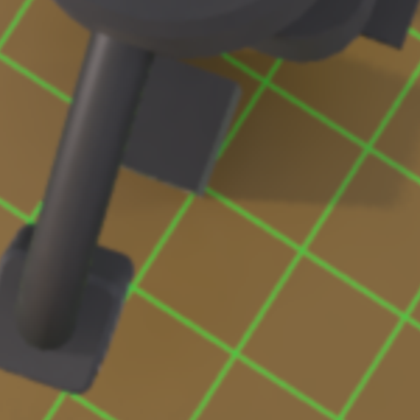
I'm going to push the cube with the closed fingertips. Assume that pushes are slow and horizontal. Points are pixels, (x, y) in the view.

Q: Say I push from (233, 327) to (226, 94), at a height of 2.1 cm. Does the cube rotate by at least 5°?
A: Yes
